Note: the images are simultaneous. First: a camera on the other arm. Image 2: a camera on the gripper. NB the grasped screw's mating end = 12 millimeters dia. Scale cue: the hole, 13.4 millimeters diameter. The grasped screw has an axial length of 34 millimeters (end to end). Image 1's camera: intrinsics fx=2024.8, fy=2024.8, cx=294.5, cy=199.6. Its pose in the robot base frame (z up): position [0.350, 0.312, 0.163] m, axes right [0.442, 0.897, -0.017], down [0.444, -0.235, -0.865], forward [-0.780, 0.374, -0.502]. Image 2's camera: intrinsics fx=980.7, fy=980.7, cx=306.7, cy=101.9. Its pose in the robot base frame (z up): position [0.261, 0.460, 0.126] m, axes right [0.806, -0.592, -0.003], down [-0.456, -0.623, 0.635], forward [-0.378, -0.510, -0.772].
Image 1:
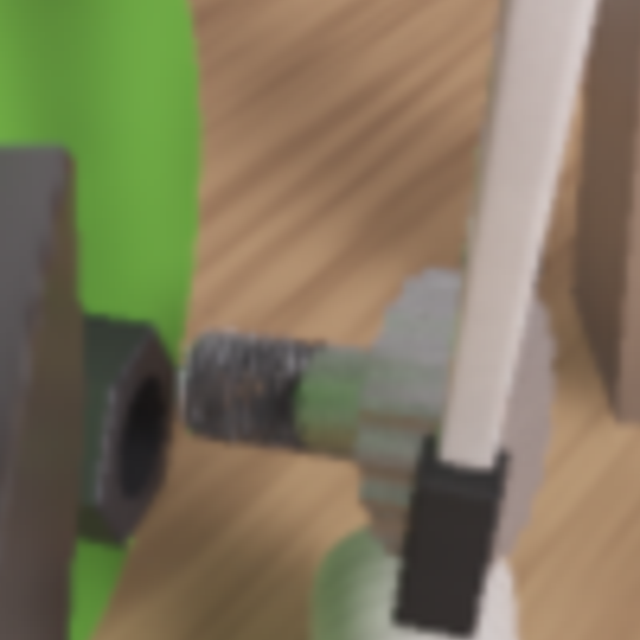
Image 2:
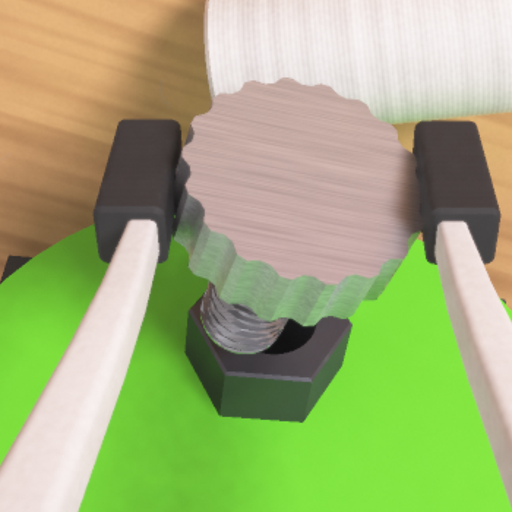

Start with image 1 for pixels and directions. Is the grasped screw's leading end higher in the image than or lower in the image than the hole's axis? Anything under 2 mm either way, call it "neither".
Higher
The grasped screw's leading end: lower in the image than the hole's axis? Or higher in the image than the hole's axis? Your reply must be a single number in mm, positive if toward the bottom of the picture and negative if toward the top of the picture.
-7
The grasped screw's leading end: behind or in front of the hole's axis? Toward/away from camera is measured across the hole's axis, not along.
Behind
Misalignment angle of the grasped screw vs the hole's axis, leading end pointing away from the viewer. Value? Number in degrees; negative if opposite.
+12
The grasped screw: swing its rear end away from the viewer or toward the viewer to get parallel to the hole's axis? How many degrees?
Away, 12°
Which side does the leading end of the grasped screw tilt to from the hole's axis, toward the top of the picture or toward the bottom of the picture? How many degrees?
Down, 1°
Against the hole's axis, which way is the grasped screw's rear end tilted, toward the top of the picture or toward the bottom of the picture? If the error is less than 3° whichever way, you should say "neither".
neither
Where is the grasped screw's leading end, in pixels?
(203, 383)
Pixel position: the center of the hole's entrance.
(142, 436)
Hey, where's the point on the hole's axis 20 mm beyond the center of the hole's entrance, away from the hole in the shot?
(324, 469)
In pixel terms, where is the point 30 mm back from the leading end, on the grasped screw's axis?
(468, 420)
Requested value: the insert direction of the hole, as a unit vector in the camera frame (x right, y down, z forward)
[-0.95, -0.14, 0.27]
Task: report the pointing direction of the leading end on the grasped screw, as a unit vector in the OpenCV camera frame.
[-0.89, -0.08, 0.46]
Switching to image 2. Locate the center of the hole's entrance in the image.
(271, 316)
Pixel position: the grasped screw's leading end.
(241, 316)
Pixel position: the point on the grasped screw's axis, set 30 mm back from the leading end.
(299, 191)
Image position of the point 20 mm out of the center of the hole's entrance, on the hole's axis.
(287, 221)
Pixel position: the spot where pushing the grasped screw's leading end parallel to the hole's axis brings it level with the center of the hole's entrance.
(238, 340)
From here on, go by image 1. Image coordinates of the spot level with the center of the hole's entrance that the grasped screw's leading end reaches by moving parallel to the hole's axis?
(155, 374)
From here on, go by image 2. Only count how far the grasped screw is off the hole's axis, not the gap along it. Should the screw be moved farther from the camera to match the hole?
Yes
